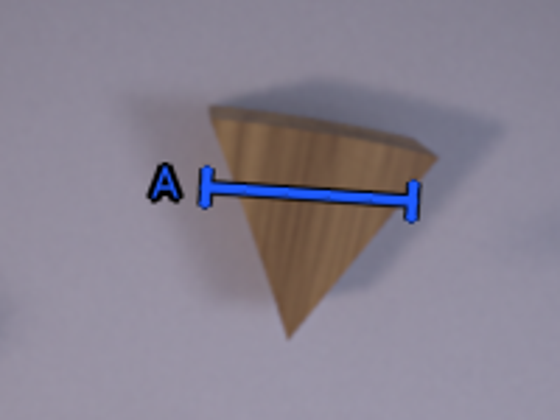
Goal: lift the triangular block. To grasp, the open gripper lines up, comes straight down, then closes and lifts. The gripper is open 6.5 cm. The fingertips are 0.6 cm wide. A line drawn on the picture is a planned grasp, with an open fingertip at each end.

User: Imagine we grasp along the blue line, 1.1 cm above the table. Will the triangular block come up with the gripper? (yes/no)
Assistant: yes
